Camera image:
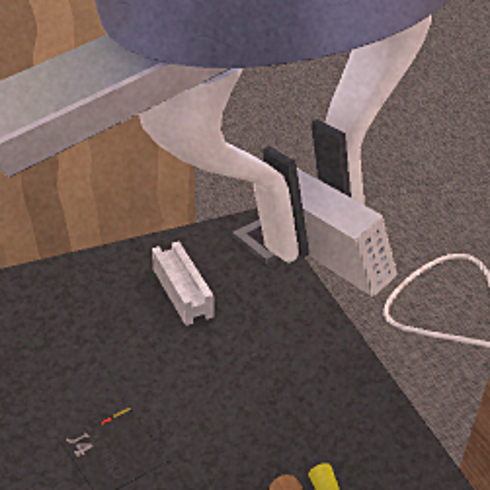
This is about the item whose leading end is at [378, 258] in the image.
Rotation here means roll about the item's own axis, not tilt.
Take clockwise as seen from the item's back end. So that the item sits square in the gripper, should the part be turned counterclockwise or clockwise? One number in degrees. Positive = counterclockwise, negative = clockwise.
11

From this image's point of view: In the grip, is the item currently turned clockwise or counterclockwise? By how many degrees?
counterclockwise, 11°

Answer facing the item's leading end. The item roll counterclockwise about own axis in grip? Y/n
yes

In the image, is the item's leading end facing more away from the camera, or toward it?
toward
